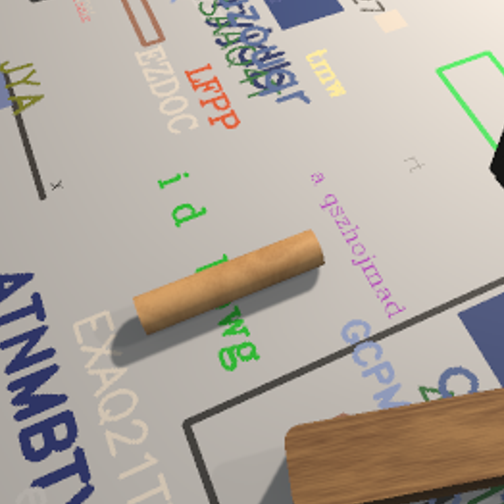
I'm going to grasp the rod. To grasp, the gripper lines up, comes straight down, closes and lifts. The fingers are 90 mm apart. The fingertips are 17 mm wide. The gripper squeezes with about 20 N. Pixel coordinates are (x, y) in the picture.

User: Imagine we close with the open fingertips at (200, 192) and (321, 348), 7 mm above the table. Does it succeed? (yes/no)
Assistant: yes
